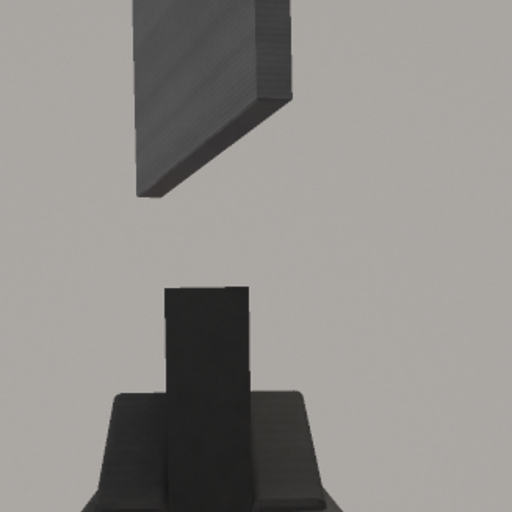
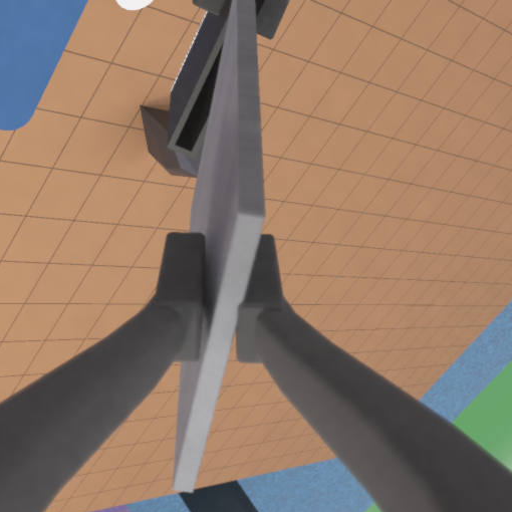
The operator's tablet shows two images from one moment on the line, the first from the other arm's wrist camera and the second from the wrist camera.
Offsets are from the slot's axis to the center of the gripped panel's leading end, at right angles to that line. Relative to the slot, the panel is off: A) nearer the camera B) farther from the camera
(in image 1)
B
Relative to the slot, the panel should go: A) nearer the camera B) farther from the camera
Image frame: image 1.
A
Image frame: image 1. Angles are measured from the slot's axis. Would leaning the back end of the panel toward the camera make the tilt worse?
No
